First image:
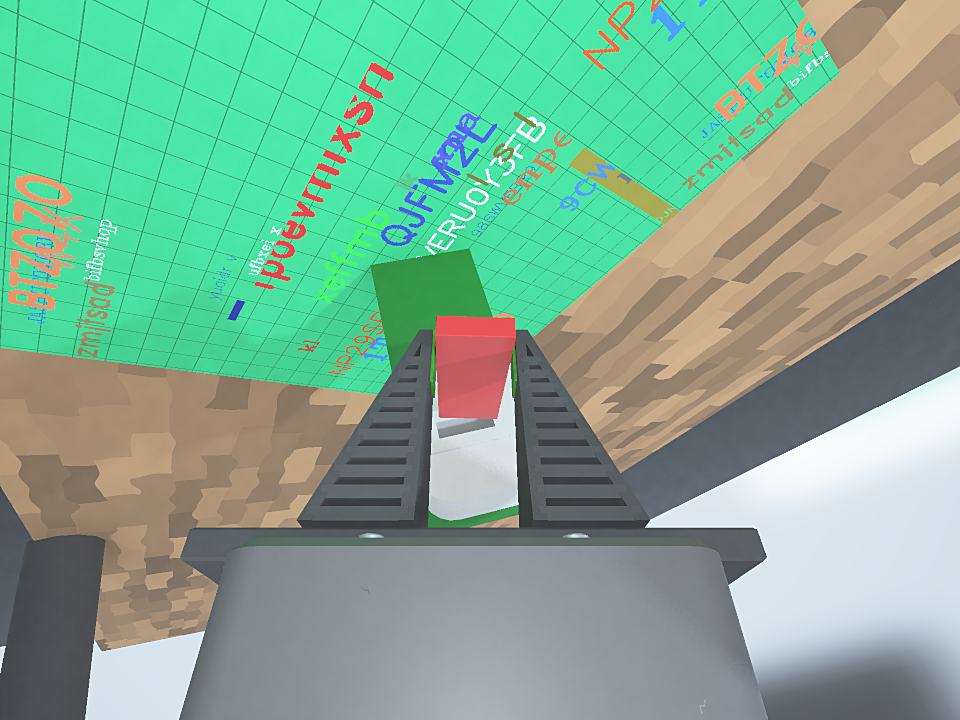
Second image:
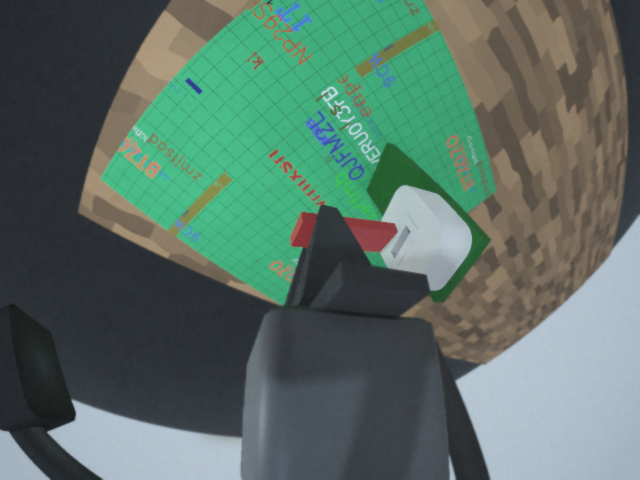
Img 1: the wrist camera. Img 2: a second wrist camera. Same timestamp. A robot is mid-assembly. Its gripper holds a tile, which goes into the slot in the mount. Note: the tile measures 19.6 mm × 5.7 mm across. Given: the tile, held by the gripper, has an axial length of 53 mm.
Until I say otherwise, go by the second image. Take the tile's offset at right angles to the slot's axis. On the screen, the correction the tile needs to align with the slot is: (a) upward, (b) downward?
(b) downward
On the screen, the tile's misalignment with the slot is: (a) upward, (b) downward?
(a) upward
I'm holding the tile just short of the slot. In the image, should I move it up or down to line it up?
down
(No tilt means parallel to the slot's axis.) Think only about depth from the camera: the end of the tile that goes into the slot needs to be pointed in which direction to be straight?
Toward the camera
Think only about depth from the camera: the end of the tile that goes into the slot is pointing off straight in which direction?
Away from the camera
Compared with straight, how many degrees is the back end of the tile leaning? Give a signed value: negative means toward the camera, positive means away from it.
-3°
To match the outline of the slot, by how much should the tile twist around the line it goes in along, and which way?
Anticlockwise, 15°.
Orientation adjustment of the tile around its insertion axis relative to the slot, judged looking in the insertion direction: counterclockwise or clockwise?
counterclockwise
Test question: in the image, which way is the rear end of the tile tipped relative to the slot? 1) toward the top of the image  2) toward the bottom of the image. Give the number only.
2
